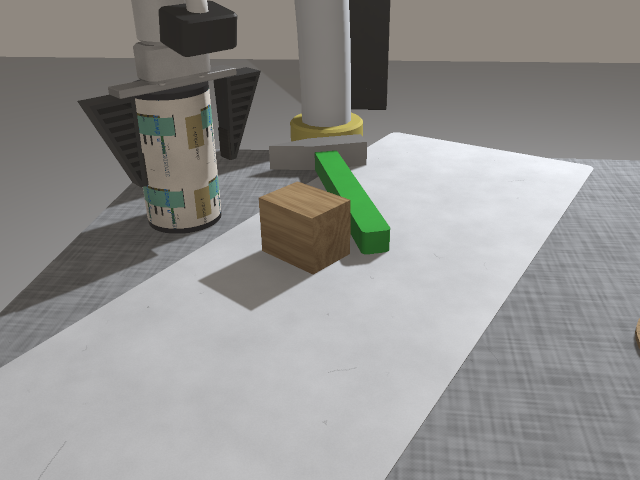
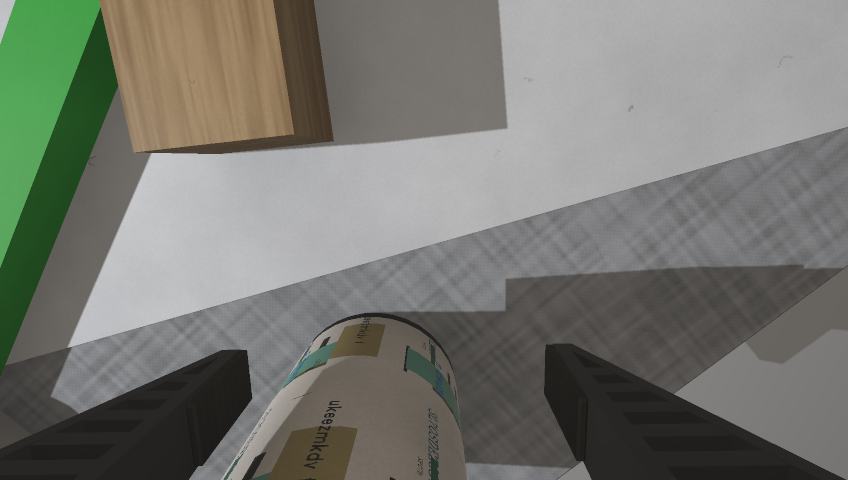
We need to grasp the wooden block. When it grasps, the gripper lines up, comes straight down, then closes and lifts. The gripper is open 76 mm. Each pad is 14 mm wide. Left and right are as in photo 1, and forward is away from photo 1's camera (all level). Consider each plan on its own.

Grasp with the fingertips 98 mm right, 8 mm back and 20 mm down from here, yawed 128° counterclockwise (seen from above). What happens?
It slips out as the fingers close.

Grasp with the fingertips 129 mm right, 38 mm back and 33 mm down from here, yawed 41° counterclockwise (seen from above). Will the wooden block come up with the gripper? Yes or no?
No

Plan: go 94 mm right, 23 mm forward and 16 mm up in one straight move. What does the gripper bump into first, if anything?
Nothing

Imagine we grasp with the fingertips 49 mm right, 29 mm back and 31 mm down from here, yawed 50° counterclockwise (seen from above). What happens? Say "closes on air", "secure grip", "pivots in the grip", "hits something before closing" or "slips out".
closes on air

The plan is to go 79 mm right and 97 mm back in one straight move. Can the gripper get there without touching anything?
Yes

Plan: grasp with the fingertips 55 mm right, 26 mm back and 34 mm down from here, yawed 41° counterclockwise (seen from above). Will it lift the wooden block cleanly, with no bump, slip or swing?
No.

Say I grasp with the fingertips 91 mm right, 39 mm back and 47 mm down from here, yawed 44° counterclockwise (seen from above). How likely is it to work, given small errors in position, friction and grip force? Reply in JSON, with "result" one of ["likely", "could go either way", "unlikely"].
{"result": "unlikely"}

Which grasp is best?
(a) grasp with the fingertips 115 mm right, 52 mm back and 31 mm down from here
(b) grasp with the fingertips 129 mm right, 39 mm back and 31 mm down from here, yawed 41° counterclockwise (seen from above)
(a)

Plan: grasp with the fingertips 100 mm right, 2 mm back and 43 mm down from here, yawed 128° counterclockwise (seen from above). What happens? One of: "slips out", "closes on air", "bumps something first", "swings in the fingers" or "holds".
bumps something first

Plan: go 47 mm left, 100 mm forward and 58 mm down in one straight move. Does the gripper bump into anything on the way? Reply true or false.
true

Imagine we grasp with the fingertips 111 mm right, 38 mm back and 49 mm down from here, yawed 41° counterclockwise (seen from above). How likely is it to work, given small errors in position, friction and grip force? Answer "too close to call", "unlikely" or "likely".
too close to call

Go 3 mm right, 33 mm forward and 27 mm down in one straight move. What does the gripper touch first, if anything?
The can

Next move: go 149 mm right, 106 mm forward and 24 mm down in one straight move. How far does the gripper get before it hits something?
All the way
